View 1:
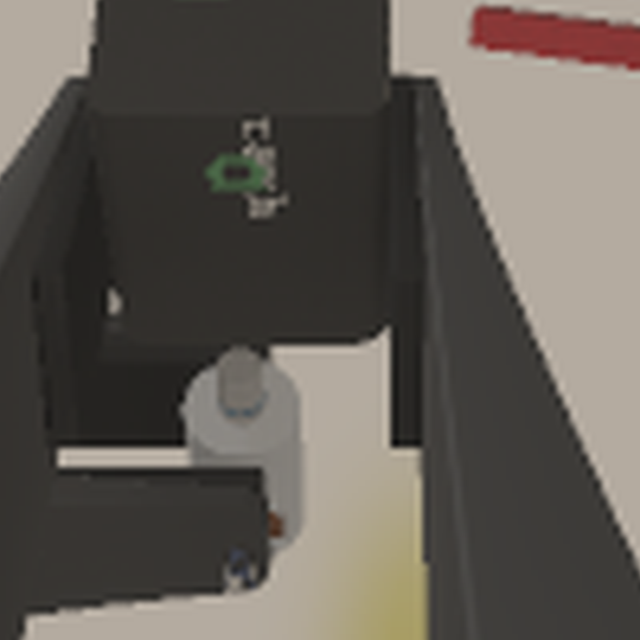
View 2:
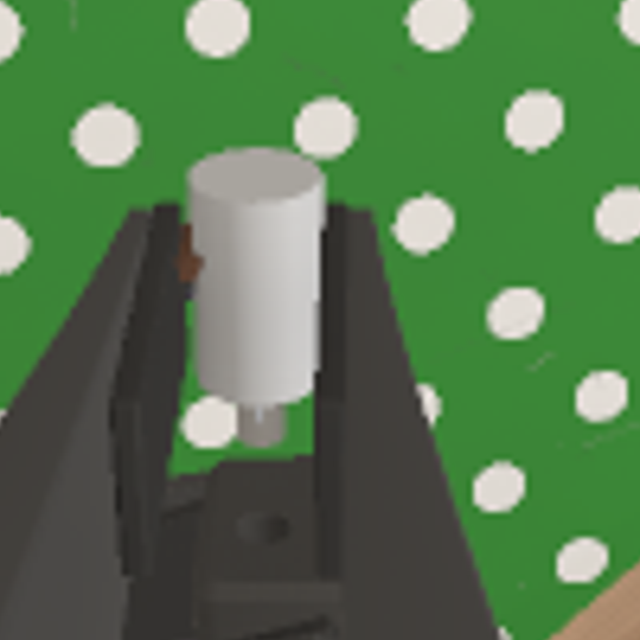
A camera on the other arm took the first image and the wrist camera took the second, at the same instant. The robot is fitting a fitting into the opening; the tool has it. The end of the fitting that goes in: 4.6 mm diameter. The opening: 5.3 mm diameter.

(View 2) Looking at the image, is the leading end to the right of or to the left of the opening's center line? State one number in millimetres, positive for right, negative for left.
0
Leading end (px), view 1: [239, 366]
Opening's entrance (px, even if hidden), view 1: [235, 296]
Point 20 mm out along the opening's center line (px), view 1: [245, 417]
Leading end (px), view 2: [261, 435]
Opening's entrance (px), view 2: [264, 527]
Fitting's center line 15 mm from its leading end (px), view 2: [258, 298]
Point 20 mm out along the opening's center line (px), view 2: [259, 353]
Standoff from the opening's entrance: 11 mm
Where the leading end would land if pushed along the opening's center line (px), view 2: [263, 528]
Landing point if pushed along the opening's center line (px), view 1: [233, 296]
